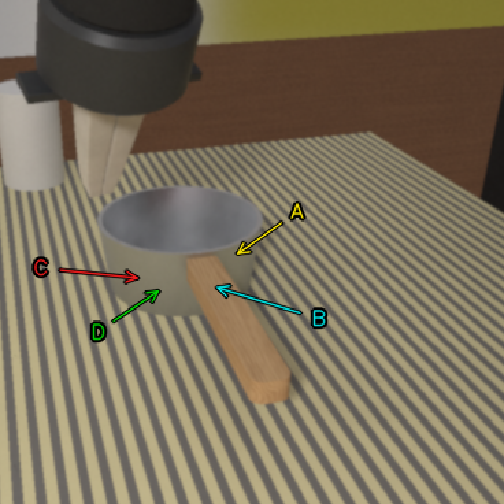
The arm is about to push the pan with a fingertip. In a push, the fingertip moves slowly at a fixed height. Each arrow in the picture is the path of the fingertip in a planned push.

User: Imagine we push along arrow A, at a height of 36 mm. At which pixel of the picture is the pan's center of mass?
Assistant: (183, 262)

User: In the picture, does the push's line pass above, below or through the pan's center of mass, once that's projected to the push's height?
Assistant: Below it

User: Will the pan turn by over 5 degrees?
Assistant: Yes
